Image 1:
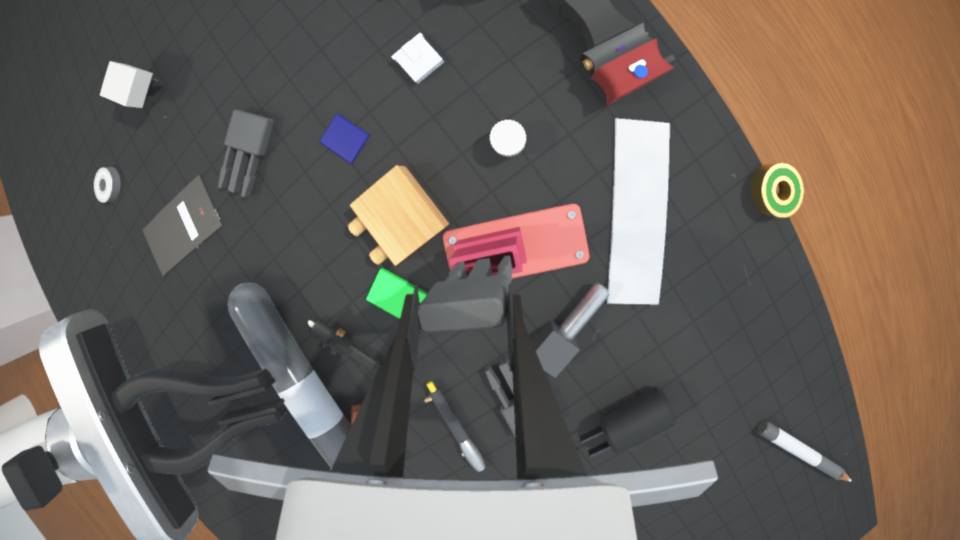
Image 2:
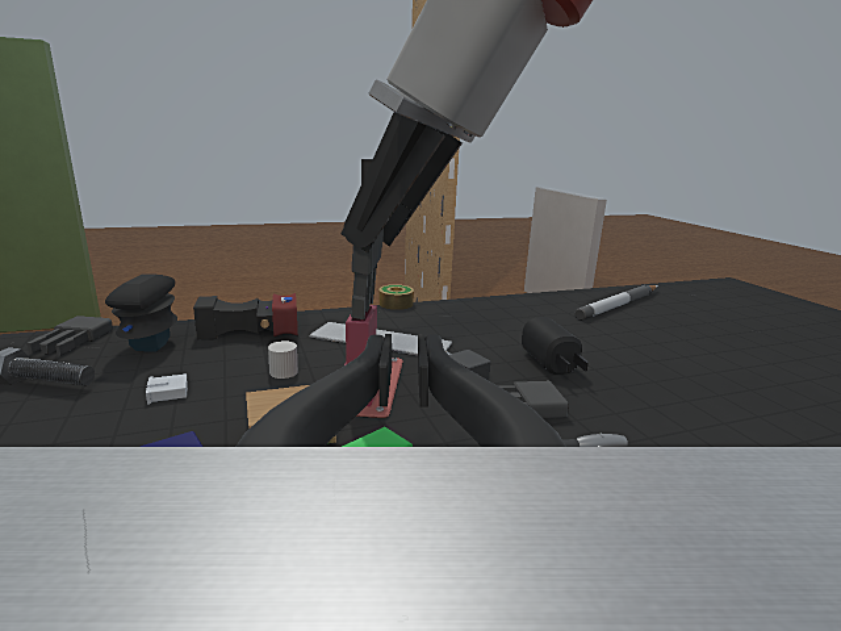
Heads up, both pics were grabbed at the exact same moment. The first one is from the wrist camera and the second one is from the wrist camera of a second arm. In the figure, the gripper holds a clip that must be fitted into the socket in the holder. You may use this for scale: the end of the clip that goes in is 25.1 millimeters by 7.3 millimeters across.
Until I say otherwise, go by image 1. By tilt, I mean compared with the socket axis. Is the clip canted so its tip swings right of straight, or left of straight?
Right
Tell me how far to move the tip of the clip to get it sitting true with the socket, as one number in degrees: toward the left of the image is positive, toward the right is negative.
5°
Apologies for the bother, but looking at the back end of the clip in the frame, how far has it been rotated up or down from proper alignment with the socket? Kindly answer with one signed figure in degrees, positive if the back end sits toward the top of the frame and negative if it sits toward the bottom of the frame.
-8°
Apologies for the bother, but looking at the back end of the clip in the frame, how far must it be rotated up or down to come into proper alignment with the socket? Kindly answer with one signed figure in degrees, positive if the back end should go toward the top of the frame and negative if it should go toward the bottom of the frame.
+8°
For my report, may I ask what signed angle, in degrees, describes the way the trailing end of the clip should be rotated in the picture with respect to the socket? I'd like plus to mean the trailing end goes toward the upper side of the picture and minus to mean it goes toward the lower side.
+8°
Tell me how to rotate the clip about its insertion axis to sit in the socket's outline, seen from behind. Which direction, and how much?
Counterclockwise, 4 degrees
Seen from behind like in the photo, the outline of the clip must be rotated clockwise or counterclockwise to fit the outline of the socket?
counterclockwise
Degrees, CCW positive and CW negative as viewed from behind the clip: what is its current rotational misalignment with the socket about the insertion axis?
-4°
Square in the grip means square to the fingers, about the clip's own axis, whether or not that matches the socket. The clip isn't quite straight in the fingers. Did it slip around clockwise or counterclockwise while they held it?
It slipped around counterclockwise, 10 degrees.
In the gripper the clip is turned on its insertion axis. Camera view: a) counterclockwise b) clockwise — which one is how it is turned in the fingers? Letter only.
a
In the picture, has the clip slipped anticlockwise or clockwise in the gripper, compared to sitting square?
anticlockwise
